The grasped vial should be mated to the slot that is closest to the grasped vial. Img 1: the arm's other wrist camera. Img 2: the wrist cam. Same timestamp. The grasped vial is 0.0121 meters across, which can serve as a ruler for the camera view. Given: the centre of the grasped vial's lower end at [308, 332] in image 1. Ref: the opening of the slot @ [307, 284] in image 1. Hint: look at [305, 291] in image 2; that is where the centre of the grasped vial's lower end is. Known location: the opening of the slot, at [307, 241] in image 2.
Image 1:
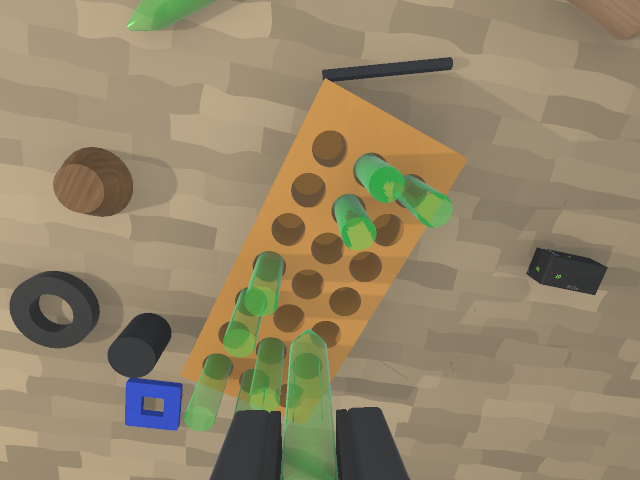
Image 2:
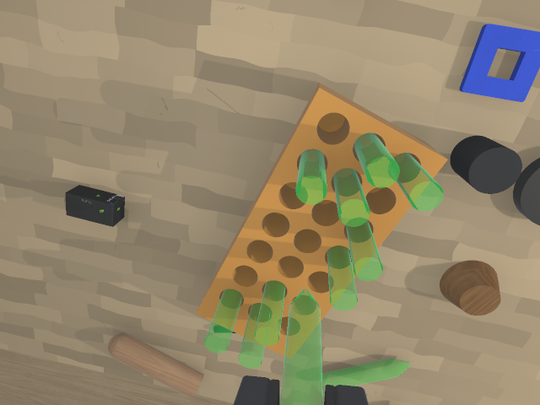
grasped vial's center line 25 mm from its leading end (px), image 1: [308, 377]
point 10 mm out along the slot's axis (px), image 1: [308, 294]
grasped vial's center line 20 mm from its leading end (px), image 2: [304, 327]
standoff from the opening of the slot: 42 mm
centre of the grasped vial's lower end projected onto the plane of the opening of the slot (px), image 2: [307, 241]
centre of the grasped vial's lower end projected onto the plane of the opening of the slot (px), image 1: [307, 284]
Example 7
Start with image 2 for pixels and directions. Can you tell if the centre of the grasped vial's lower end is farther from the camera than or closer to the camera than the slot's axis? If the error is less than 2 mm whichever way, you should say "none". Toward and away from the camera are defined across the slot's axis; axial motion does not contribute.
none
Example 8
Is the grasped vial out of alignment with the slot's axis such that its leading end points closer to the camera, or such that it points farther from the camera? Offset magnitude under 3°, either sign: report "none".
none
